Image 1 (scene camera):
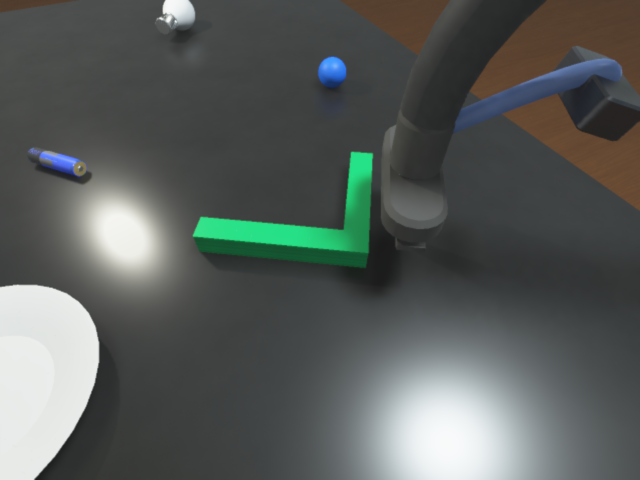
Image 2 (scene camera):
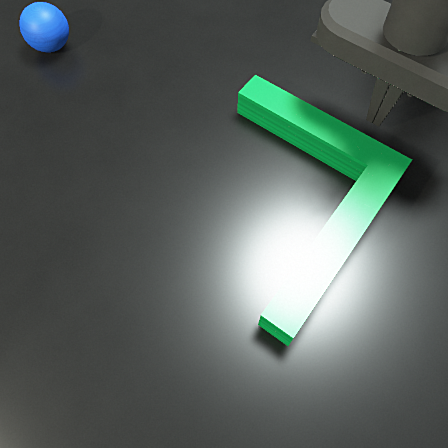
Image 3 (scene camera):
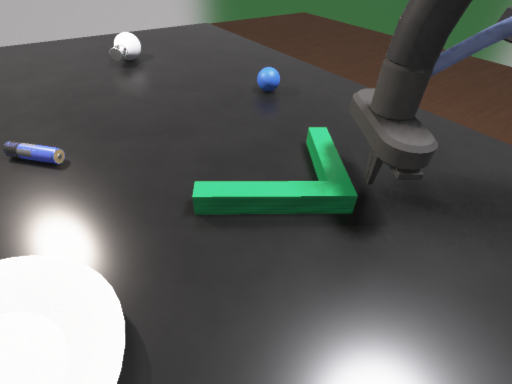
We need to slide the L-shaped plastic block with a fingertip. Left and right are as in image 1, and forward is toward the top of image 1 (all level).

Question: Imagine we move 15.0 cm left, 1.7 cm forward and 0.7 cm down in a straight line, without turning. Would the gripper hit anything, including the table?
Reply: Yes.
